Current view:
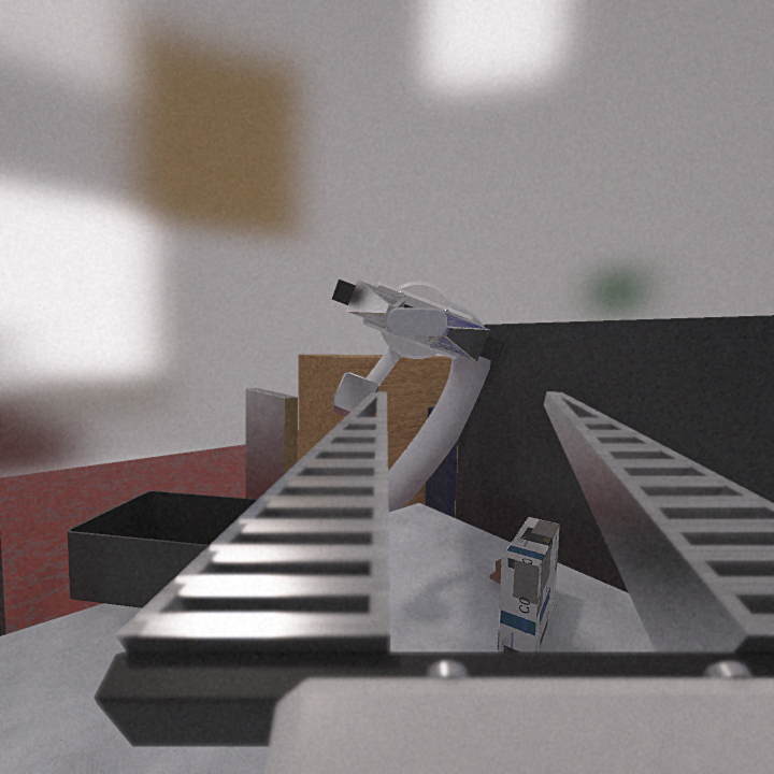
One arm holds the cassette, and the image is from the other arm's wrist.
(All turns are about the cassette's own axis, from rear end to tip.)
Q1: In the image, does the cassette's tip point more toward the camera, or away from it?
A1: toward

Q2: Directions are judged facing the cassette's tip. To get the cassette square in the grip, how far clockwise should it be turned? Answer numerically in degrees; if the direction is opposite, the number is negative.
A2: 20
